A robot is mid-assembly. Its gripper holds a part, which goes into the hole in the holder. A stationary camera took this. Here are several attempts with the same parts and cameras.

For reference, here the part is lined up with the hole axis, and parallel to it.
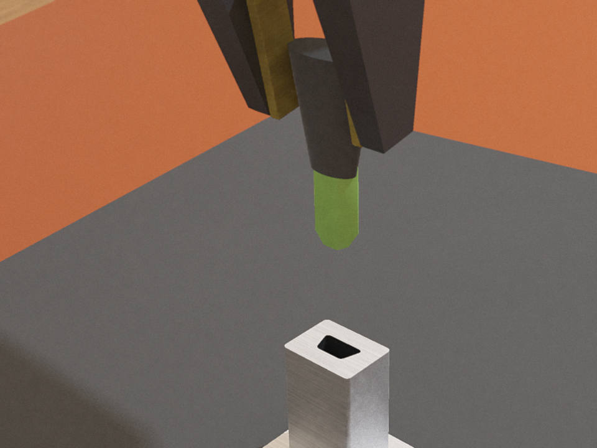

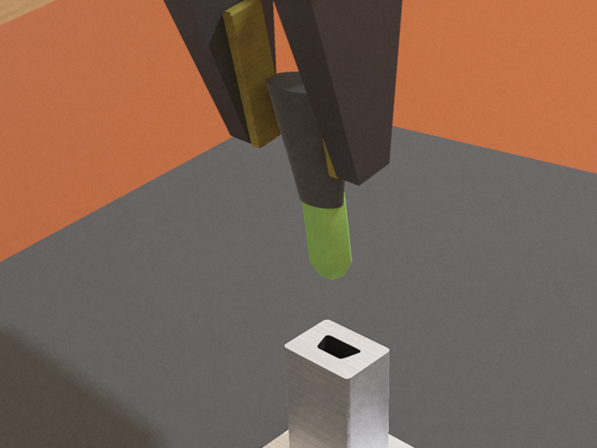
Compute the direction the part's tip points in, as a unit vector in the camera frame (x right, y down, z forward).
[0.12, 0.90, 0.43]

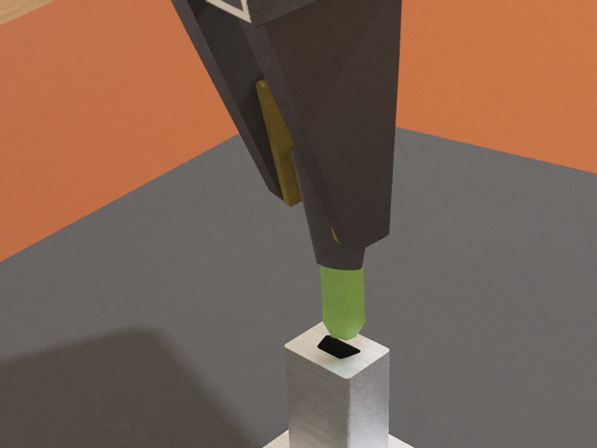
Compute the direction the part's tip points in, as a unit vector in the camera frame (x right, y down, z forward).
[0.05, 0.94, 0.34]

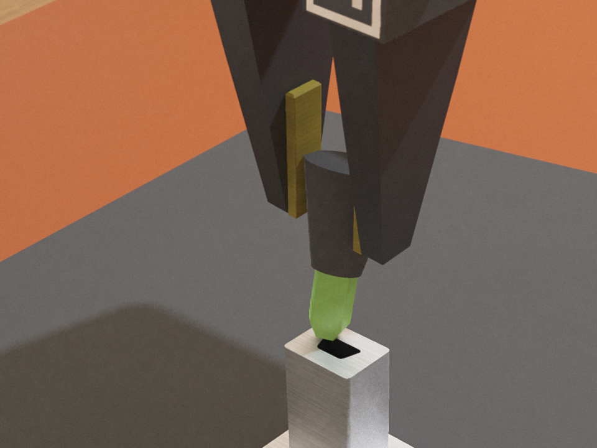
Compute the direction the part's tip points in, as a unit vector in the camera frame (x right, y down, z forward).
[-0.12, 0.88, 0.47]

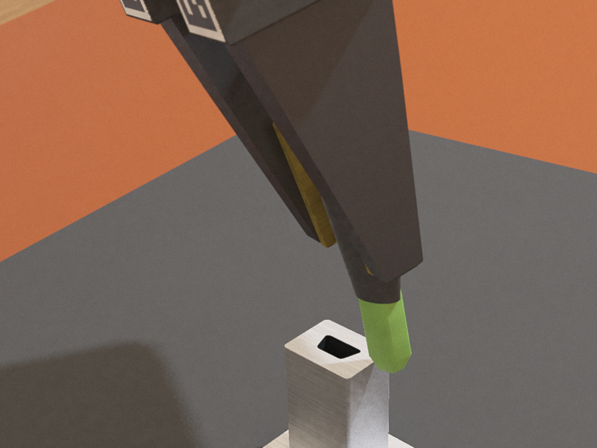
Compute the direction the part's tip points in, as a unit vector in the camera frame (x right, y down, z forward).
[0.18, 0.91, 0.36]

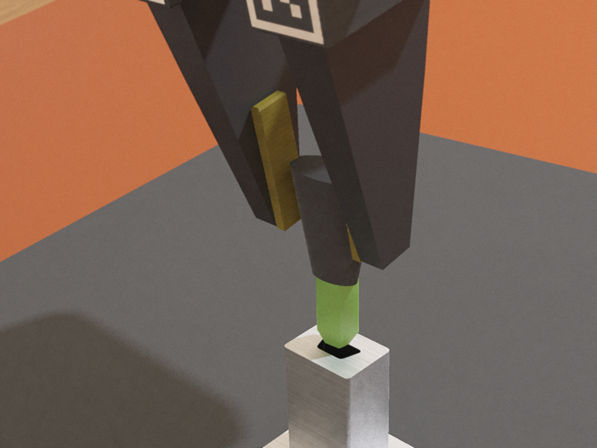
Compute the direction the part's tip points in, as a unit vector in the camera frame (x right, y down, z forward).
[0.03, 0.88, 0.48]
